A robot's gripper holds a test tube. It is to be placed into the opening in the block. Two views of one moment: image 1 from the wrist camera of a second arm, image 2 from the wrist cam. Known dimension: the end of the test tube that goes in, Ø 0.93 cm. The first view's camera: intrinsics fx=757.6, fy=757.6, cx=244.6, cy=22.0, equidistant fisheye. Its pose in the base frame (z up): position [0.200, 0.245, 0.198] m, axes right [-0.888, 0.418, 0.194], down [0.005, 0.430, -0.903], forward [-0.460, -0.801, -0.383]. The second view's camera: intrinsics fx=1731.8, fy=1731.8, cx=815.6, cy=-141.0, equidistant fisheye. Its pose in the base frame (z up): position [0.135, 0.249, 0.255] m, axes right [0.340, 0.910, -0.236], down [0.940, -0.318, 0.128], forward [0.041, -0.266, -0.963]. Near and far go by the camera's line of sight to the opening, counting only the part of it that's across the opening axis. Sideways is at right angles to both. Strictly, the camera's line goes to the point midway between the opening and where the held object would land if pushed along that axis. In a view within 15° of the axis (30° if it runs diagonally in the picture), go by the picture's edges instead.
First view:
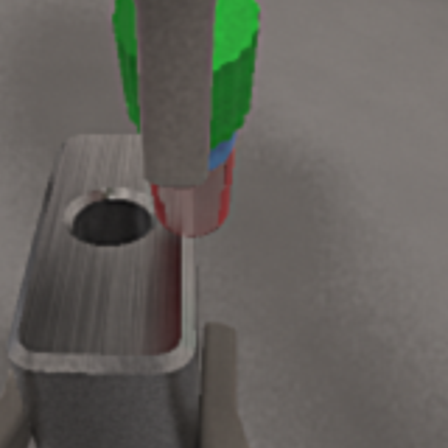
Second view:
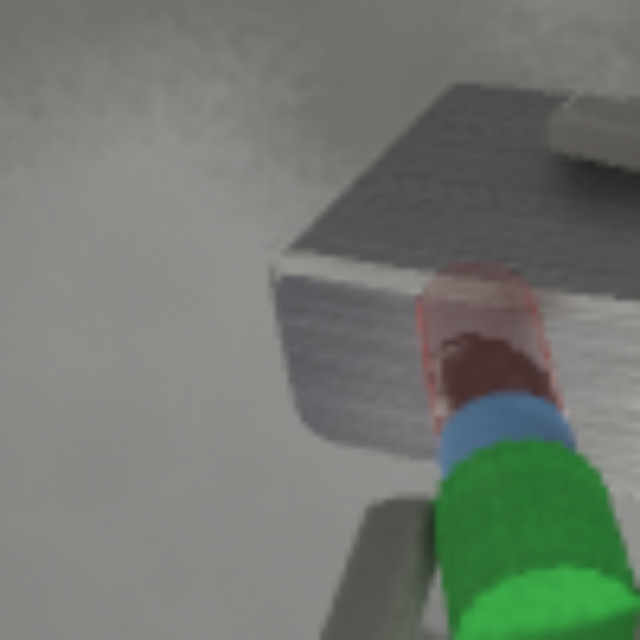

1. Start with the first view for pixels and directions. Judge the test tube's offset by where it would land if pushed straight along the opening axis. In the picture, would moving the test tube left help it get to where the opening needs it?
Yes
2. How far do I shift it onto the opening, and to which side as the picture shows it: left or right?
10.0 mm to the left
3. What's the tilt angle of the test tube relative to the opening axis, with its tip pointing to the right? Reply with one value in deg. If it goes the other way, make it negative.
+2.1
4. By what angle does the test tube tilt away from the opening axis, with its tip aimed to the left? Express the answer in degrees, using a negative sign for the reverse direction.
-2.1
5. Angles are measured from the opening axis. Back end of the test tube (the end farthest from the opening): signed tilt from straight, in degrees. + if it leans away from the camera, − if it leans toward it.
-30.0°
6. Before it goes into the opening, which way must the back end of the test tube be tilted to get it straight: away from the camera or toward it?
The back end must be tilted 30.0° away from the camera.
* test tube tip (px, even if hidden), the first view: (191, 204)
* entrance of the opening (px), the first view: (111, 215)
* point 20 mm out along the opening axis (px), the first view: (98, 73)
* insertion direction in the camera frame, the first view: [-0.02, 0.92, 0.40]
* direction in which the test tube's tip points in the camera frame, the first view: [-0.05, 0.59, 0.80]
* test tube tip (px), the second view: (474, 307)
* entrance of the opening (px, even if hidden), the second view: (491, 395)
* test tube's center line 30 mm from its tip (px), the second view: (529, 549)
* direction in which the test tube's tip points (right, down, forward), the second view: [-0.28, -0.28, 0.92]
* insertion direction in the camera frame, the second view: [0.24, -0.30, 0.92]
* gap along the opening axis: 2.2 mm
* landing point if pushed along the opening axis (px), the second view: (485, 293)
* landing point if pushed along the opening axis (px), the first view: (192, 218)
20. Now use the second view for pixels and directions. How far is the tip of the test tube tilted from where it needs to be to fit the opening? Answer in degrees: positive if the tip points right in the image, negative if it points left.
-24.0°
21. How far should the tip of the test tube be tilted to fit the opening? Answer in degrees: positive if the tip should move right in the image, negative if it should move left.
+24.0°
